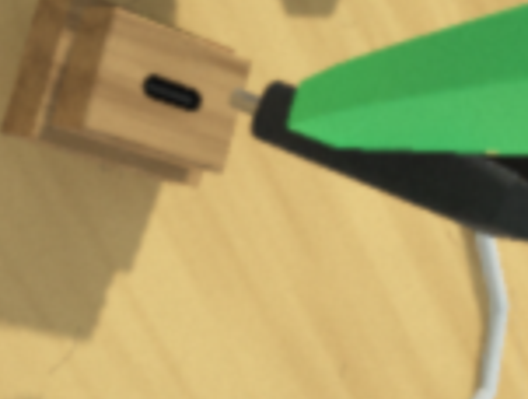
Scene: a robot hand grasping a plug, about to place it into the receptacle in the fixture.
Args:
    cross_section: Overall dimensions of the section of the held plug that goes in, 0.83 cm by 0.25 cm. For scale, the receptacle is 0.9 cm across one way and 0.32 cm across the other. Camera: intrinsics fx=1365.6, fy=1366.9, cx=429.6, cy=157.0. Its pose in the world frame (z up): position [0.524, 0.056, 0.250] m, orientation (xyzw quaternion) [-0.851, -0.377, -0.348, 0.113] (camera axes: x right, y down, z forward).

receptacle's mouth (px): x=172, y=93
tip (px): x=250, y=104
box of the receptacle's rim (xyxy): [142, 73, 202, 112]
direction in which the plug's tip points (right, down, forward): [-0.76, -0.29, 0.59]
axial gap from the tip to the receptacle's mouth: 11.3 mm
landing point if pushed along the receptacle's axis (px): x=198, y=101
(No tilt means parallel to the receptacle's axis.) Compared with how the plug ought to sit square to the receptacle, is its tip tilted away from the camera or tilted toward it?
Toward it
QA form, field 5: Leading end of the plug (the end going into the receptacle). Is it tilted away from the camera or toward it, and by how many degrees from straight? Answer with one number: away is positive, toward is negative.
-10°
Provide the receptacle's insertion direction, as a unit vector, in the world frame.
[0.00, 0.00, -1.00]
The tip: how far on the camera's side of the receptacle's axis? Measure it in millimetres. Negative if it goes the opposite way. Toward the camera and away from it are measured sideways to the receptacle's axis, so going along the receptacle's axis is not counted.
-3.9
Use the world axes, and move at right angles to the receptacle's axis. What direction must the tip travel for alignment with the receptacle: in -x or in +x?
-x
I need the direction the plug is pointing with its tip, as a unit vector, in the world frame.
[-0.27, 0.04, -0.96]
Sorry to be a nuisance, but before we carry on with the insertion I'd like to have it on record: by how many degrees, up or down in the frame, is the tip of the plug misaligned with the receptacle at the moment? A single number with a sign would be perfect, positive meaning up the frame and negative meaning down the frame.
+13°
